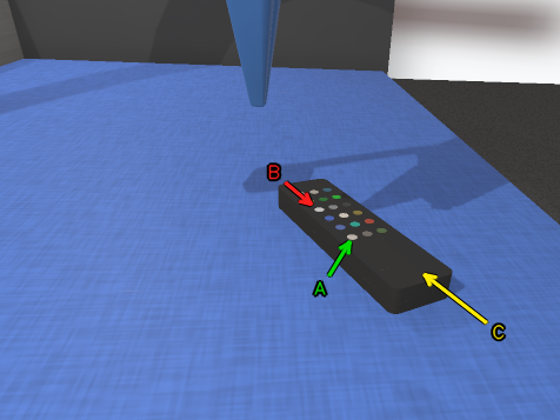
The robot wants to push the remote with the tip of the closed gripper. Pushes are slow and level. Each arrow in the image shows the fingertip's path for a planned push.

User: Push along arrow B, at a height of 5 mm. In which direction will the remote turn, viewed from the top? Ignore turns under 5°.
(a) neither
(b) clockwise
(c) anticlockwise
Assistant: a
